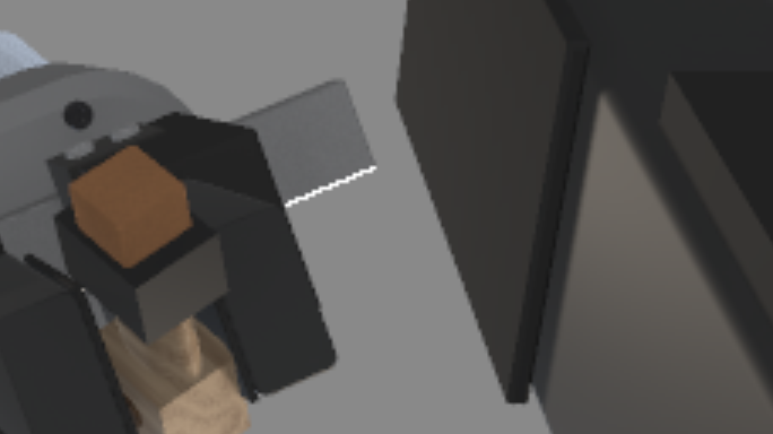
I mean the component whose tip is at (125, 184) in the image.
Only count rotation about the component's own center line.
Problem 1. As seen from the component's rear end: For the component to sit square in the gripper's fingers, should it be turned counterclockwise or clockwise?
counterclockwise
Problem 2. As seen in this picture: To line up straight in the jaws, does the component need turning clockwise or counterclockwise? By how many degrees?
clockwise, 14°
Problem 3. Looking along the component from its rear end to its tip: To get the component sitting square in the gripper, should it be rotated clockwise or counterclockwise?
counterclockwise
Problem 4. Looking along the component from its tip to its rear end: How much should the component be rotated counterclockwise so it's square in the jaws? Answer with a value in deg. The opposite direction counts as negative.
-14
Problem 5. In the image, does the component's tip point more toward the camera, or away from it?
toward
